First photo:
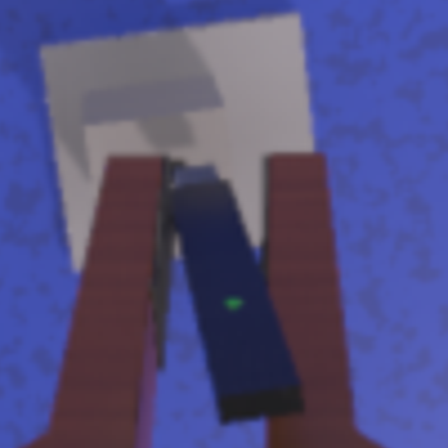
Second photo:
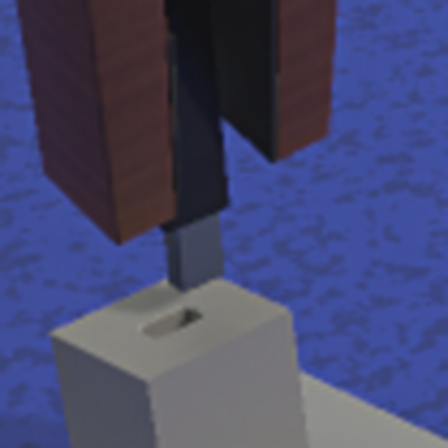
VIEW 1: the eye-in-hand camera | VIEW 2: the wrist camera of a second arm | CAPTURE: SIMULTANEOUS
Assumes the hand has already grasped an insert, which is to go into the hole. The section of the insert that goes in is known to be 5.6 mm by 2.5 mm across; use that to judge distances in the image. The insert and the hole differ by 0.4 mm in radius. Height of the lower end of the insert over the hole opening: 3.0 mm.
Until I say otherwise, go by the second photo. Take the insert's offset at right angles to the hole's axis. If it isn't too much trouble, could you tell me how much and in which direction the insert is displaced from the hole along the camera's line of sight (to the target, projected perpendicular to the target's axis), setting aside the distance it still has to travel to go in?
2 mm away from the camera

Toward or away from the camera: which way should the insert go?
Toward the camera

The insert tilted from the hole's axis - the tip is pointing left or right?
Left

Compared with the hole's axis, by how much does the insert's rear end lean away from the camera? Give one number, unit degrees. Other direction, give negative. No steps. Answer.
-1.3

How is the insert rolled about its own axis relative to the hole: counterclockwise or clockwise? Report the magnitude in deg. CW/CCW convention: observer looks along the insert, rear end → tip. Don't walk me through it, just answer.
Clockwise, 0.4°
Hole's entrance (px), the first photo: (162, 173)
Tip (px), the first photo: (194, 174)
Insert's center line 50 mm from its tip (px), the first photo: (240, 335)
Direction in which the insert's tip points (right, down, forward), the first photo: [-0.16, -0.26, 0.95]
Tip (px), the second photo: (197, 280)
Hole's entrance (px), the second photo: (171, 321)
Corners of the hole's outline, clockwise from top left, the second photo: (135, 328), (185, 304), (206, 314), (156, 338)
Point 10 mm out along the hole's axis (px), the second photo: (157, 234)
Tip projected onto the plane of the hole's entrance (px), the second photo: (201, 305)
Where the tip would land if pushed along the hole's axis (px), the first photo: (192, 168)

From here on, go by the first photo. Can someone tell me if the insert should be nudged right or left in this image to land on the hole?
It should be nudged left.

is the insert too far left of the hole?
no
